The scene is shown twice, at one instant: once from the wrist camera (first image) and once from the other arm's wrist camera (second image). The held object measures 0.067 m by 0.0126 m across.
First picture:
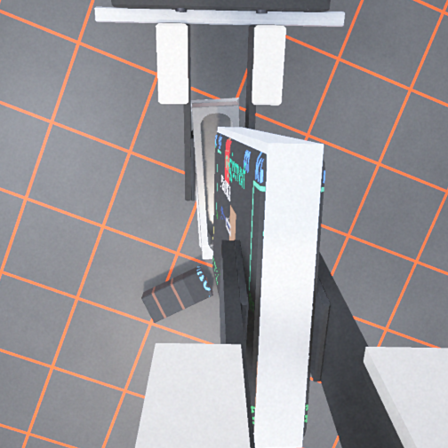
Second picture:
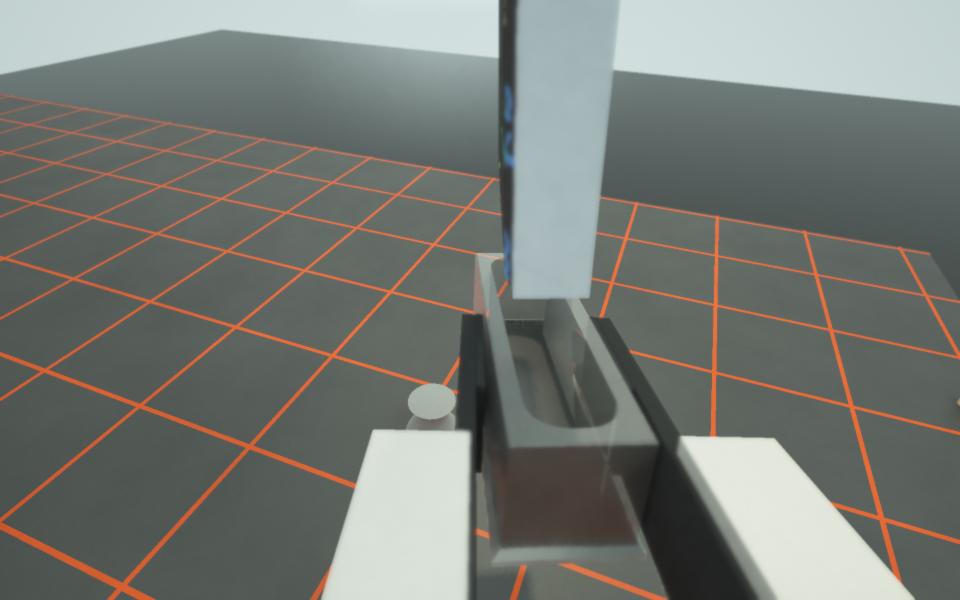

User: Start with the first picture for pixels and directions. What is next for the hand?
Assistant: Tilt the held object's tail end 3° to the left and 6° toward the bottom of the picture, pivoting on its tip. Twist it 5° anticlockwise, as seen from its tail end. Move the held object 2.8 mm to the left and 2.5 mm toward the top of the picture. Then slide it straight in.

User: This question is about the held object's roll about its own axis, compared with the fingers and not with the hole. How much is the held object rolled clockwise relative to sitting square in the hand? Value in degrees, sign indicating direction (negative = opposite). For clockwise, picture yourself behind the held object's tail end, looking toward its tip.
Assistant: 0

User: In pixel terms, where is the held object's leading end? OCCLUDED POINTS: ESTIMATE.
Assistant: (227, 204)

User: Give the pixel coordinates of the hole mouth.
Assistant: (219, 186)

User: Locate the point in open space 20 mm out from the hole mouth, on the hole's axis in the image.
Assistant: (221, 197)

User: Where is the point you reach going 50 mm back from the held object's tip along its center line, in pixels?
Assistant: (243, 232)

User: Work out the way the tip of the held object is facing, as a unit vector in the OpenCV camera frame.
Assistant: [-0.09, -0.22, 0.97]

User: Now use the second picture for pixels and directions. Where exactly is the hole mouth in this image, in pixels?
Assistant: (539, 318)

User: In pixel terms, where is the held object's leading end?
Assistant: (533, 208)

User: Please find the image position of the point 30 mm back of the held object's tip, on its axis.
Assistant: (539, 38)

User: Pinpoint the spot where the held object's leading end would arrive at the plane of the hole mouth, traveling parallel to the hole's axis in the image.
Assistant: (524, 312)

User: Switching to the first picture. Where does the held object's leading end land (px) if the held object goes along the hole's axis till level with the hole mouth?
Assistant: (225, 191)
